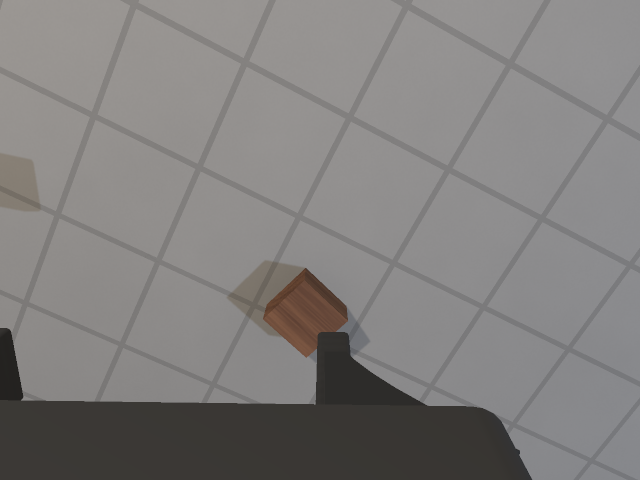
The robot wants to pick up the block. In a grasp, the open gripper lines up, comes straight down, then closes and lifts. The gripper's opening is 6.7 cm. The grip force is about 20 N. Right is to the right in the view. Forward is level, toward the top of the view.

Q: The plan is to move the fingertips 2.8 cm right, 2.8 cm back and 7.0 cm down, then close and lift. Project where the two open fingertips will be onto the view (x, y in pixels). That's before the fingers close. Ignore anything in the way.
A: (215, 331) and (395, 333)

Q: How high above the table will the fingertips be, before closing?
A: 1.9 cm

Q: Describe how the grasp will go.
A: The fingers miss it, and close on air.
